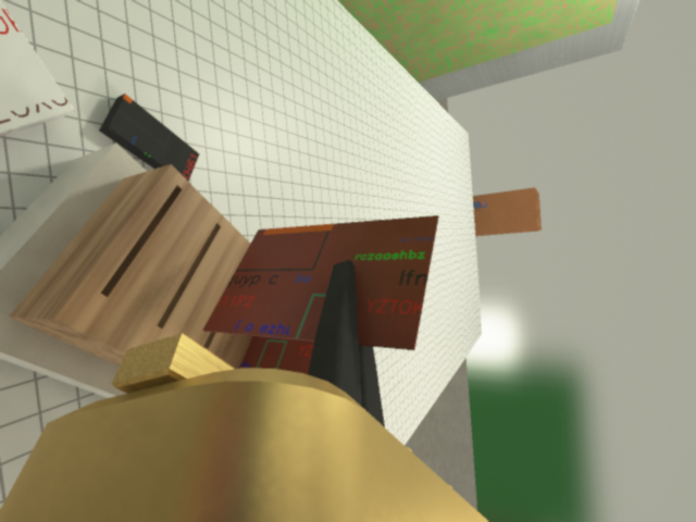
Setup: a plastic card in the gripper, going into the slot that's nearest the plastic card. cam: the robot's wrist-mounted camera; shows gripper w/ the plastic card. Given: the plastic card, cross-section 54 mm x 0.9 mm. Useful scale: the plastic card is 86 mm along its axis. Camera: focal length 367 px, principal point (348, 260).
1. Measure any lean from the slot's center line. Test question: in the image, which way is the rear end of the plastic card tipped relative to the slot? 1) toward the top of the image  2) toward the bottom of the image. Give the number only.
2
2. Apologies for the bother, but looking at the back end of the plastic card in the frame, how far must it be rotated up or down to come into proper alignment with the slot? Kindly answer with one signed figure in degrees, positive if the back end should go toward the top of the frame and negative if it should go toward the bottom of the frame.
+2°
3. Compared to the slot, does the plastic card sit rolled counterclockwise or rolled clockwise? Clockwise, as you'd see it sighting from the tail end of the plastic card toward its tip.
clockwise
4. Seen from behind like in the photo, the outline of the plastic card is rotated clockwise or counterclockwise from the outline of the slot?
clockwise
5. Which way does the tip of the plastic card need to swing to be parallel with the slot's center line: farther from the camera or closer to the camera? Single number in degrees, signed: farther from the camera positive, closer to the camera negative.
3
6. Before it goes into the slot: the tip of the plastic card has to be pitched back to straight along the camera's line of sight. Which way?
Away from the lens
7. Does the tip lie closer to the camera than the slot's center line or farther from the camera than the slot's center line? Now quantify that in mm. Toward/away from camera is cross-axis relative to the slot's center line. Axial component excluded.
farther, 4.4 mm
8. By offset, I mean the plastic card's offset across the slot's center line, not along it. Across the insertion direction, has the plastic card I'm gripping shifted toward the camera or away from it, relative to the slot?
It has shifted away from the camera.
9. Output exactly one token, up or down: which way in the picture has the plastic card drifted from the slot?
down
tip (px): (233, 275)
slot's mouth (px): (191, 271)
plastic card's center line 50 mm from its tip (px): (333, 275)
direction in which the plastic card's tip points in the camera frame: [-0.89, 0.02, 0.46]
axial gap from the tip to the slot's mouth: 21.6 mm
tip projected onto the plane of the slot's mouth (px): (200, 277)
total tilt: 3°
